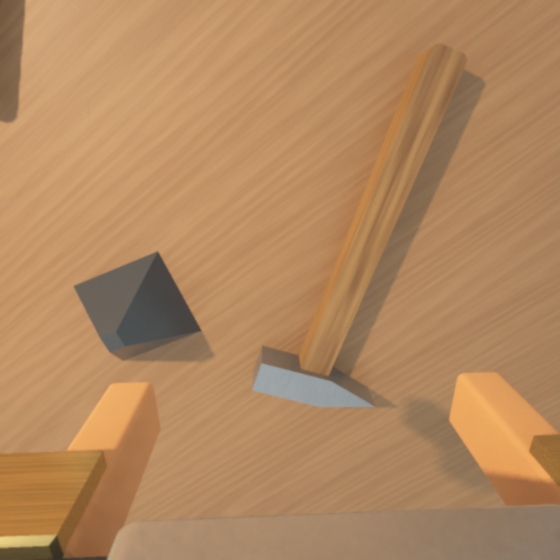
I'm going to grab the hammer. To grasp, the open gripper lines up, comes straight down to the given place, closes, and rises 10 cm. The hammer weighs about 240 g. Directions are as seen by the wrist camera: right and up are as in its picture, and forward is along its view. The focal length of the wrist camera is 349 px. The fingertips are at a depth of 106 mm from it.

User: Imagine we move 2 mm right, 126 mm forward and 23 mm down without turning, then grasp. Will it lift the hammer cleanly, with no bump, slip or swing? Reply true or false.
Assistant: true

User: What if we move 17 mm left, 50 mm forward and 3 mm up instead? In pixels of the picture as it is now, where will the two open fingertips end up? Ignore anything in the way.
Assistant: [160, 356] and [359, 351]
